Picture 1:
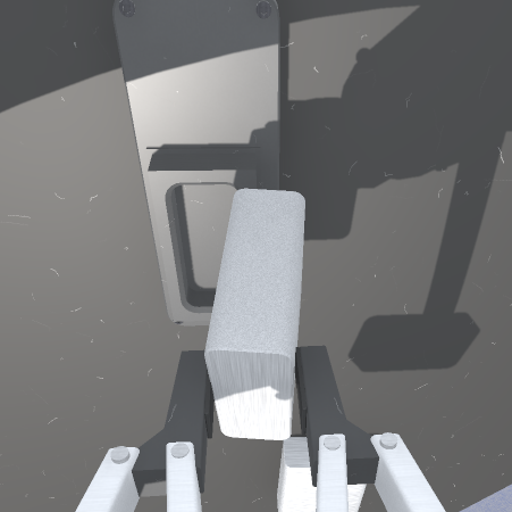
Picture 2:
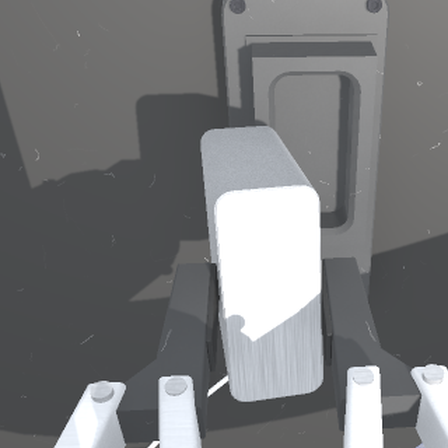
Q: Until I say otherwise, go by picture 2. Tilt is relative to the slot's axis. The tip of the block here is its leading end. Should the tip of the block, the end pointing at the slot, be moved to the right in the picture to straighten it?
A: Yes
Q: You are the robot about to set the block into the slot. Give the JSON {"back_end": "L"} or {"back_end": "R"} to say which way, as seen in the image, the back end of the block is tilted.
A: {"back_end": "R"}
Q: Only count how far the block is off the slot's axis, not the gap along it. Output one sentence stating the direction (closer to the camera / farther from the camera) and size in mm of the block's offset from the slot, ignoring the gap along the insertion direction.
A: The block is 10.6 mm farther from the camera.
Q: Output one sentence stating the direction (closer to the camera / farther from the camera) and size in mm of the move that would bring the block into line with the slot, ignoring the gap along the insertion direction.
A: Move it 10.6 mm closer to the camera.
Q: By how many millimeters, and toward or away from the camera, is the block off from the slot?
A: 10.6 mm away from the camera.
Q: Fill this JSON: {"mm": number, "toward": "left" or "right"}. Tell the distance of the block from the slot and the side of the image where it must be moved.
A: {"mm": 24.7, "toward": "right"}
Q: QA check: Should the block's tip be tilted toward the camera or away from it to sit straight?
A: The tip should be tilted 12.4° toward the camera.
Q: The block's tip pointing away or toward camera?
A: away
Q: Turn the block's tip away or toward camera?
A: toward
